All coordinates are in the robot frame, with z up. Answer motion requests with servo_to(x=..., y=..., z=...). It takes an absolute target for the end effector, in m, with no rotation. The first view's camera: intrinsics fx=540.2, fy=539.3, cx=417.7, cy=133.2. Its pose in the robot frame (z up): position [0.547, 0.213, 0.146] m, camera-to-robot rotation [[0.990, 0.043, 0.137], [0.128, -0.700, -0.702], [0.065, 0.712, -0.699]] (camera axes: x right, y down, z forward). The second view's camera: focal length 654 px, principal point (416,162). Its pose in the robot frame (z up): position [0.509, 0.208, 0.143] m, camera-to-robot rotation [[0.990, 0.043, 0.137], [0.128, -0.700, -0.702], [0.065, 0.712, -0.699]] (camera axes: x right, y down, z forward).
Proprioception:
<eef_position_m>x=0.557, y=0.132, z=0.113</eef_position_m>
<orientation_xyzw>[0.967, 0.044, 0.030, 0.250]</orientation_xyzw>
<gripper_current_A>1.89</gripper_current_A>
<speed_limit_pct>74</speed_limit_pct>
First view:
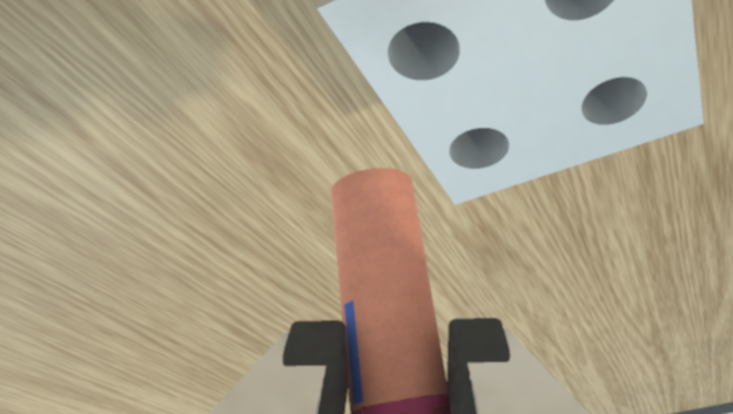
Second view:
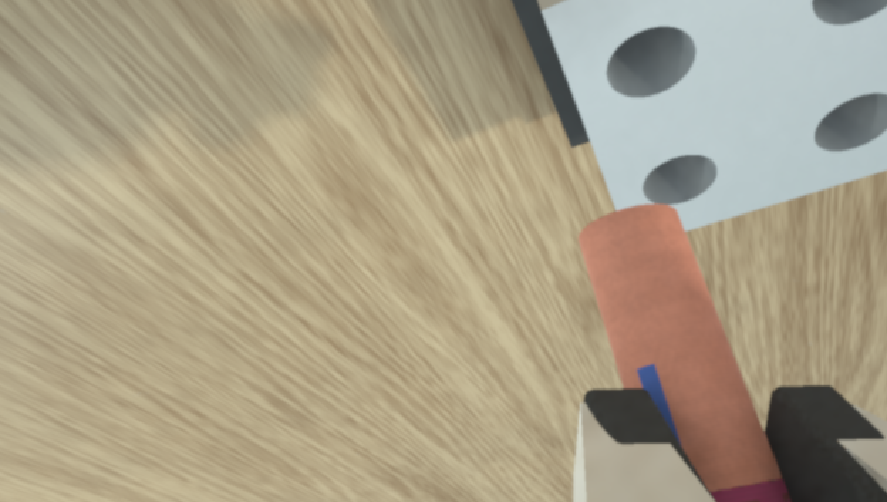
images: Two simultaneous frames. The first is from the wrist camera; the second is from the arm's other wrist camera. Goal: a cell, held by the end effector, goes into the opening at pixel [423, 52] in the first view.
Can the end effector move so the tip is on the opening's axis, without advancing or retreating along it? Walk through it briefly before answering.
Now at x=0.557, y=0.132, z=0.113
Move by x=0.010, y=0.008, z=0.000
x: 0.557 + 0.010 = 0.567
y: 0.132 + 0.008 = 0.140
z: 0.113 + 0.000 = 0.113
=> servo_to(x=0.567, y=0.140, z=0.113)

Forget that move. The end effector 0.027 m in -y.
servo_to(x=0.557, y=0.105, z=0.113)
